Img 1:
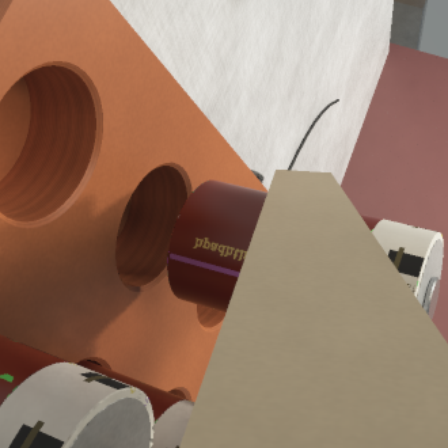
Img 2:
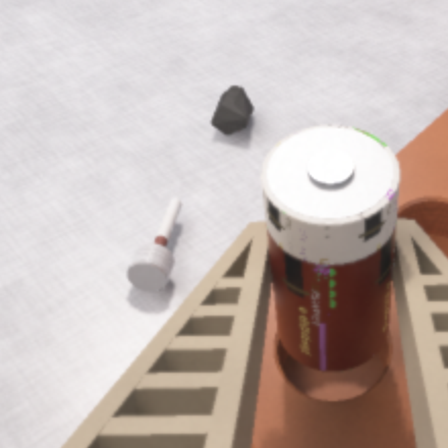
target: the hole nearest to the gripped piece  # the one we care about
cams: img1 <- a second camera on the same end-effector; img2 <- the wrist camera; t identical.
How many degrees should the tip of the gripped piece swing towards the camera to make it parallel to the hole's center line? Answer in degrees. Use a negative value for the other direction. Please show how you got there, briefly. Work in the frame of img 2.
Tip at (333, 321)
50 mm back along its center line: (330, 170)
If it were straight, that would be at (334, 176)
The difference has a component of 6.6 px further from the camera
At about 3.99 px/mm, that's 6.6 / 3.99 = 1.7 mm
Its rear end leans asin(1.7 / 50) = 2° that way, so its tip points nearer to the camera
Final answer: -2
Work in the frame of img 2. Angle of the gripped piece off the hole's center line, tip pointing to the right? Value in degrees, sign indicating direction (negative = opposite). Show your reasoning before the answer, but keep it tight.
Tip at (333, 321)
50 mm back along its center line: (330, 170)
If it were straight, that would be at (334, 176)
The difference has a component of 3.4 px to the left
At about 5.38 px/mm, that's 3.4 / 5.38 = 0.6 mm
Its rear end leans asin(0.6 / 50) = 1° that way, so its tip points to the right
Final answer: 1
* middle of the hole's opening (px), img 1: (157, 227)
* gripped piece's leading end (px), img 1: (198, 239)
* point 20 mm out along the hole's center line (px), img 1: (237, 250)
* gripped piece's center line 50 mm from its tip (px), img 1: (427, 299)
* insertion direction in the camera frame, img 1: [-0.91, -0.20, 0.36]
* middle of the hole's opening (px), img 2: (333, 345)
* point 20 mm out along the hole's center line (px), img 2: (333, 299)
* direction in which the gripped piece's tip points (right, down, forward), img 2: [0.00, 0.74, 0.67]
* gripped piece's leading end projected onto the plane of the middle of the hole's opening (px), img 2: (333, 344)
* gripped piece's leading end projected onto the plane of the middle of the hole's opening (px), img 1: (157, 226)
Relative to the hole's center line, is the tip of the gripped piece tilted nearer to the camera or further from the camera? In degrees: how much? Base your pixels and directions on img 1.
nearer, 1 deg
